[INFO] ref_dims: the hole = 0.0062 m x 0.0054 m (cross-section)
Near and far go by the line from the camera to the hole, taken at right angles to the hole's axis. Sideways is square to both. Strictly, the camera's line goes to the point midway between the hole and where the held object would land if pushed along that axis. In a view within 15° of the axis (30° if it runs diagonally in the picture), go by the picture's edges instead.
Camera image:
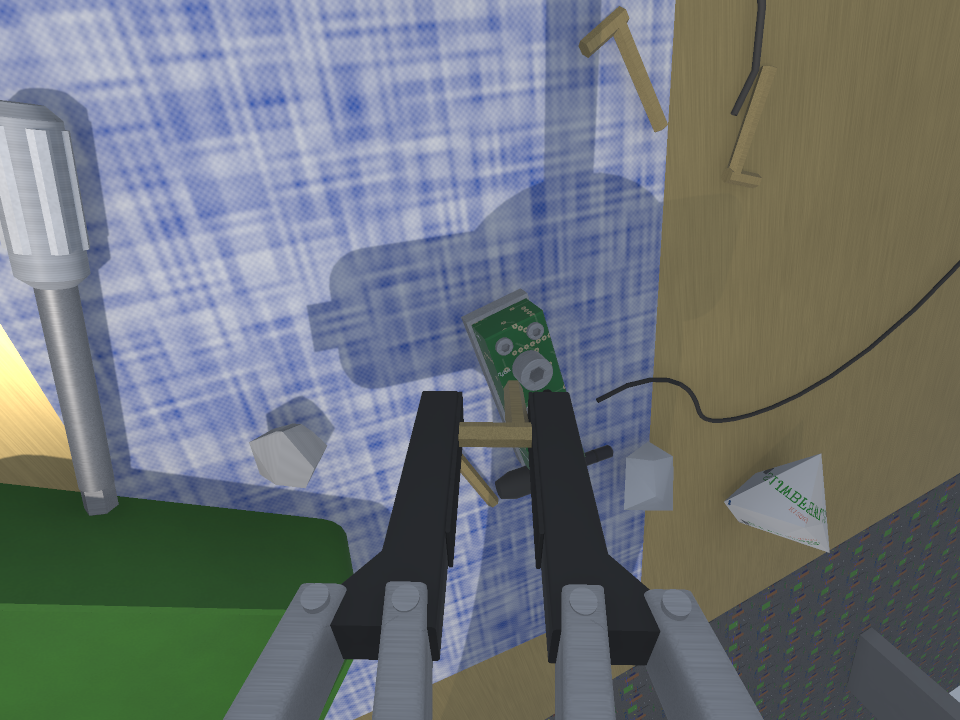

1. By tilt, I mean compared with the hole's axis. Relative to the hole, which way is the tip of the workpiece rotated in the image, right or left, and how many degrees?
Right, 8 degrees
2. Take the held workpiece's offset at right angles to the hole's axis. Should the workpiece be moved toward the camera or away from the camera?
away from the camera
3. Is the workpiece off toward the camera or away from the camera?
toward the camera
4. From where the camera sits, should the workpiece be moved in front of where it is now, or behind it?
behind
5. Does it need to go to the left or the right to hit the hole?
right
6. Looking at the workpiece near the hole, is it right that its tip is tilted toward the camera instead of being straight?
No
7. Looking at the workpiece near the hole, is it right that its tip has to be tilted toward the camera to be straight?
Yes
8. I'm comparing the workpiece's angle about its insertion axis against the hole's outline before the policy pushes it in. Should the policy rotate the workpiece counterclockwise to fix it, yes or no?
Yes.
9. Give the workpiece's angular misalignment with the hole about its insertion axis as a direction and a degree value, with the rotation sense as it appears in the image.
clockwise 22 deg
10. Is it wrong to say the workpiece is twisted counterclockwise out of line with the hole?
Yes
